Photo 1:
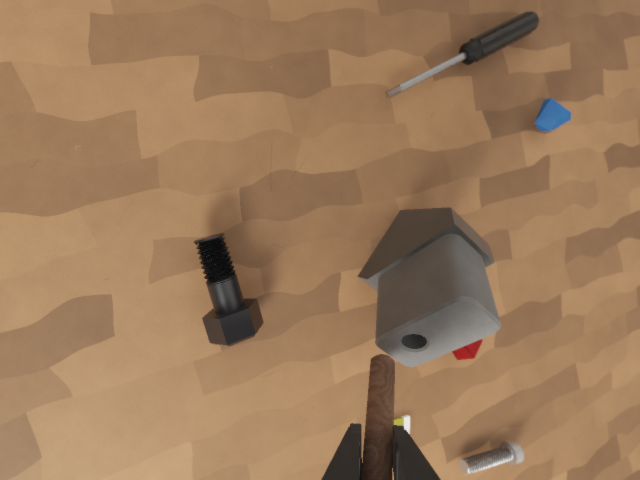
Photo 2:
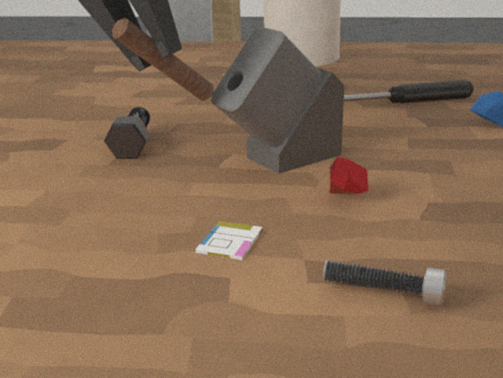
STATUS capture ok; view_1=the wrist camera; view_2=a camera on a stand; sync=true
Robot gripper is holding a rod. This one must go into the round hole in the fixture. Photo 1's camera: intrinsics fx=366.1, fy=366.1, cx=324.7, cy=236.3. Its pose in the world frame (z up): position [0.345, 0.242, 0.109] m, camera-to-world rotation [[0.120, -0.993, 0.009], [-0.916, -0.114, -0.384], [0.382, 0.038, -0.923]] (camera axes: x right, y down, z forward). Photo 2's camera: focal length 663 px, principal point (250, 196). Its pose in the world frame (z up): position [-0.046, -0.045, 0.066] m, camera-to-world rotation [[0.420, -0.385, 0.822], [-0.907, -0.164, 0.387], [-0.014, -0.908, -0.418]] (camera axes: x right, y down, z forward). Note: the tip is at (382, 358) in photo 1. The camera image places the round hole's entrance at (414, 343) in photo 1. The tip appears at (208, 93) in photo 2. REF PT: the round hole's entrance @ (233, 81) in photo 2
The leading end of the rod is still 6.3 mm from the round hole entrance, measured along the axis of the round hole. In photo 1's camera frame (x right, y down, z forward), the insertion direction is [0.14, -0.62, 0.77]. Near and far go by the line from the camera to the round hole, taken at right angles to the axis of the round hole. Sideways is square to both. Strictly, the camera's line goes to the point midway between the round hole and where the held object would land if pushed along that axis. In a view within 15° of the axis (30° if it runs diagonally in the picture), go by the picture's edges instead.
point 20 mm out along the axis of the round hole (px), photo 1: (416, 381)
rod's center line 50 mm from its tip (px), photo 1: (376, 474)
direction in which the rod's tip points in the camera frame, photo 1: [0.16, -0.65, 0.74]
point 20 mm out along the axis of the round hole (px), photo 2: (212, 62)
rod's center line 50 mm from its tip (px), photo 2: (147, 48)
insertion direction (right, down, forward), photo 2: [0.60, 0.43, 0.67]
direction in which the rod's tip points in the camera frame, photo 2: [0.62, 0.39, 0.68]
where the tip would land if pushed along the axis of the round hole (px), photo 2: (214, 99)
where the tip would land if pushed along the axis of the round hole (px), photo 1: (383, 347)

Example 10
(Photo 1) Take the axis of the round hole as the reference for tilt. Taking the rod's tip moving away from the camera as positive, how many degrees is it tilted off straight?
-3°

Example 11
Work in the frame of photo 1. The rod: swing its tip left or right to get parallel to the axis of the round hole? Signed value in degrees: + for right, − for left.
-1

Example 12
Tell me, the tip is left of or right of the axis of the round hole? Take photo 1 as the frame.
left

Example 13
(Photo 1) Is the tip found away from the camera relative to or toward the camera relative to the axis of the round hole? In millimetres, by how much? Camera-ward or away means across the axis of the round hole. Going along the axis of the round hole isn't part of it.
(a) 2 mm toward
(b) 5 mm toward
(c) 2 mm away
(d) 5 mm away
d
